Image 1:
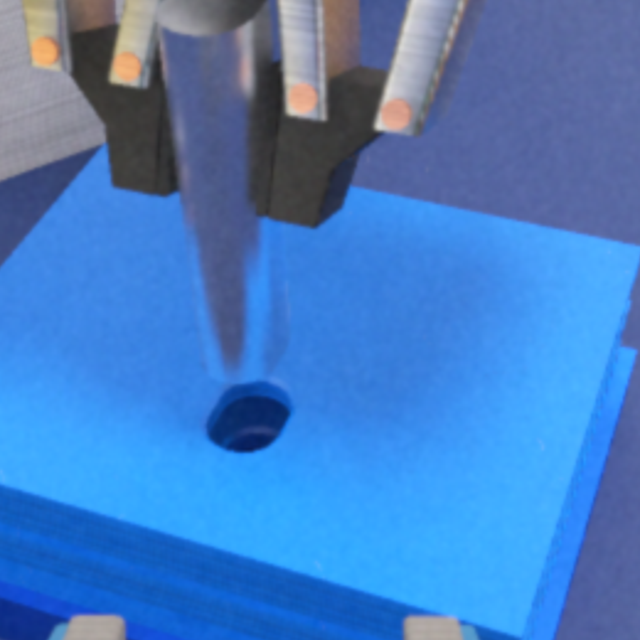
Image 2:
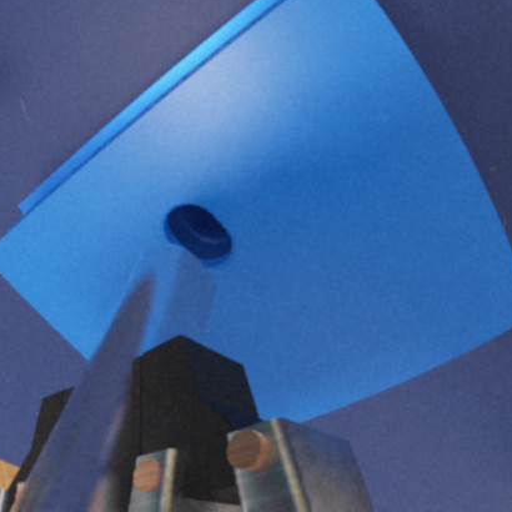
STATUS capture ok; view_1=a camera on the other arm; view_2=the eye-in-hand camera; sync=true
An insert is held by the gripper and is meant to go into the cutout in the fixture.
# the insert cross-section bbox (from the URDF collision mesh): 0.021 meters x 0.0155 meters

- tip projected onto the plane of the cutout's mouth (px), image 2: [192, 237]
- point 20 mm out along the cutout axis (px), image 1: [244, 340]
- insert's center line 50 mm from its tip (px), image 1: [224, 122]
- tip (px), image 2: [177, 279]

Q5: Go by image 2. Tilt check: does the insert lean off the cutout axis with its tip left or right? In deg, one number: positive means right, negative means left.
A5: -0.8
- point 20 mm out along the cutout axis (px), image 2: [181, 282]
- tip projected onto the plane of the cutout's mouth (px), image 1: [249, 416]

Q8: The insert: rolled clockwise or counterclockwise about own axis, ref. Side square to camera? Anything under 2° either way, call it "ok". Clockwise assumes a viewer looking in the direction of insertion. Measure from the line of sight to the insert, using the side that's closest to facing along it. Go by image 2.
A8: clockwise
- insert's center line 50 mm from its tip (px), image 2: [112, 453]
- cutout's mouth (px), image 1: [249, 412]

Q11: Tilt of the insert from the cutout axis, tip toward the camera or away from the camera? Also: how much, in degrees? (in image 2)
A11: away, 1.1°

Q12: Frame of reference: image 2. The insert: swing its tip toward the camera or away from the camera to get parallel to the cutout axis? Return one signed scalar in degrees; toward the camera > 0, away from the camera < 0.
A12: +1.1
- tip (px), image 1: [245, 346]
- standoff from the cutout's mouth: 19.4 mm
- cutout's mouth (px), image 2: [197, 239]

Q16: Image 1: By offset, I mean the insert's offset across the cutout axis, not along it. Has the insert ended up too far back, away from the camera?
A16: No
